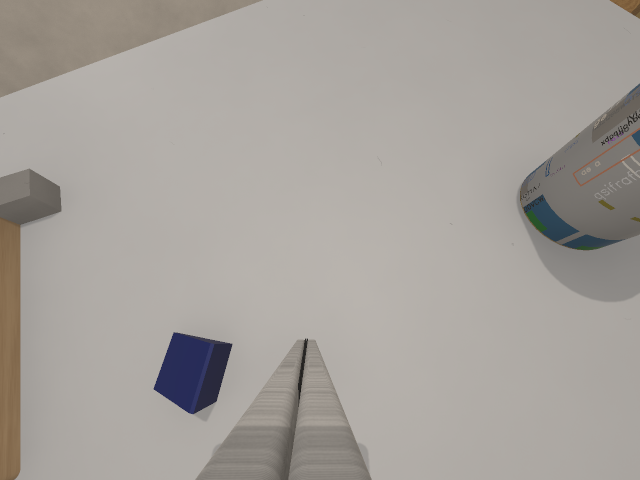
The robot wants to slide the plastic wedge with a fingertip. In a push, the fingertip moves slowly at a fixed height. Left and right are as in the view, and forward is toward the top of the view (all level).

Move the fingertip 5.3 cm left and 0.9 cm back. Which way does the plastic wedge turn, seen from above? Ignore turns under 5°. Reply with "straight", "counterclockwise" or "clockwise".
straight

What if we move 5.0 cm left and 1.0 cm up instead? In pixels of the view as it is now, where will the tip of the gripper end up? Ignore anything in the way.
(208, 351)
